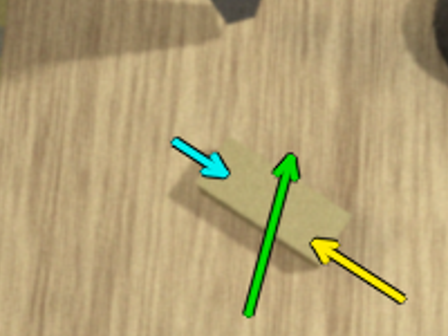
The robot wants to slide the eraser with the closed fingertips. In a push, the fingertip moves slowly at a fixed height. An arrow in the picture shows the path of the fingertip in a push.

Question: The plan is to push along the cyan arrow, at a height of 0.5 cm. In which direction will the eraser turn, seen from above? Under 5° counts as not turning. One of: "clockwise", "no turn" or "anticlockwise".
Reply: no turn
